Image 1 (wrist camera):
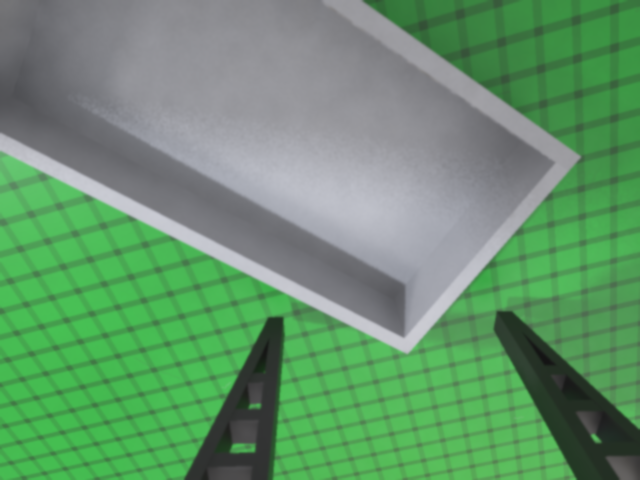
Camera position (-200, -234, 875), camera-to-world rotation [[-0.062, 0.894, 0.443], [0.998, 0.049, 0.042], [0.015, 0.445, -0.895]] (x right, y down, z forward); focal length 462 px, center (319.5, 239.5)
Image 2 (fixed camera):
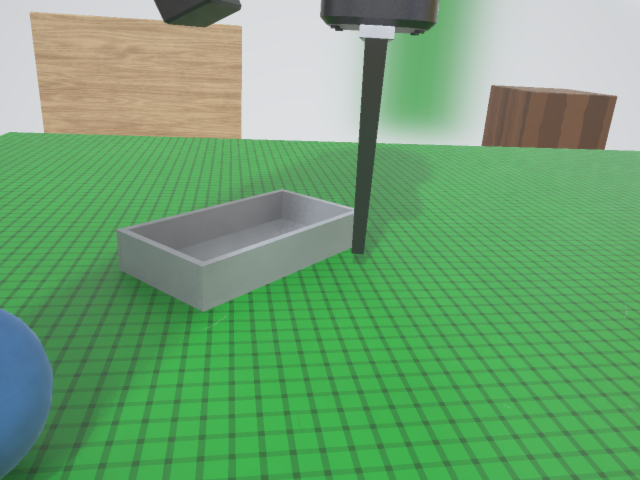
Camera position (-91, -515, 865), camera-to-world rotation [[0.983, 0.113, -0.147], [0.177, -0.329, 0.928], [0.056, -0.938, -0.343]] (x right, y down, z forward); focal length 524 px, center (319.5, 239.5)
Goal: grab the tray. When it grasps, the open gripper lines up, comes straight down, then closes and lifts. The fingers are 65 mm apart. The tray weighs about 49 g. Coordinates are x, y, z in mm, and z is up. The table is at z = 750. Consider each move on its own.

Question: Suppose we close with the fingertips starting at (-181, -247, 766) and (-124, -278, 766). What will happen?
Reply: It's held firmly, and lifts cleanly.

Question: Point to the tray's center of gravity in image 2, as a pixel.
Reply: (250, 243)

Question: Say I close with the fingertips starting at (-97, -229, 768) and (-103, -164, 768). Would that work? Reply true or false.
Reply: false

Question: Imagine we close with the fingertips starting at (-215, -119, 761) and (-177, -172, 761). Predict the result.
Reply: A finger hits the tray on the way in.

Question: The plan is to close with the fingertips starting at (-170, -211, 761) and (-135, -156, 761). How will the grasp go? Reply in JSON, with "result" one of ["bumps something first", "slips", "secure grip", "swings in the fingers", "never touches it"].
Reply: {"result": "secure grip"}

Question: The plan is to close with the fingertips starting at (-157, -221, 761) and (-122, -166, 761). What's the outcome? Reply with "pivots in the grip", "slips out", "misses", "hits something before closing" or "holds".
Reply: holds

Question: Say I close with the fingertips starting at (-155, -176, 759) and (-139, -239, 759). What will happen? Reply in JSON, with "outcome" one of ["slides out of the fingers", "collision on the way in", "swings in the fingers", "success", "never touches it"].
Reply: {"outcome": "collision on the way in"}

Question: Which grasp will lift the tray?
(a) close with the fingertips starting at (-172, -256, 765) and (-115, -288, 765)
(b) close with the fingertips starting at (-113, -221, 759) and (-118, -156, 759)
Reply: (a)

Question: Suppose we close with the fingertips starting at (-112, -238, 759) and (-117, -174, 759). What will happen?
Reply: It slips out as the fingers close.
